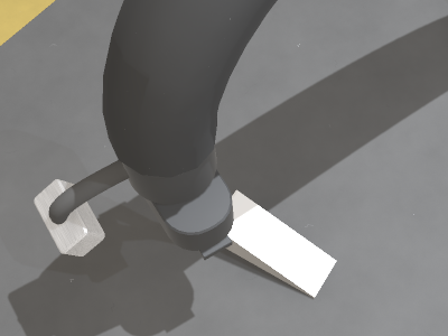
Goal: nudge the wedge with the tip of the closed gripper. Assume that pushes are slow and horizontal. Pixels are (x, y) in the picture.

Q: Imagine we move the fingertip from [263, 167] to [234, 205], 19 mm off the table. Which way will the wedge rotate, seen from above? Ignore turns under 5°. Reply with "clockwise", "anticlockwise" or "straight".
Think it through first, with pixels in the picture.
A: In the picture, it goes mostly down.
The center of mass is at [260, 238].
The push's line passes left of the center of mass.
Pushing down, left of the center of mass, turns it counterclockwise.
Answer: anticlockwise
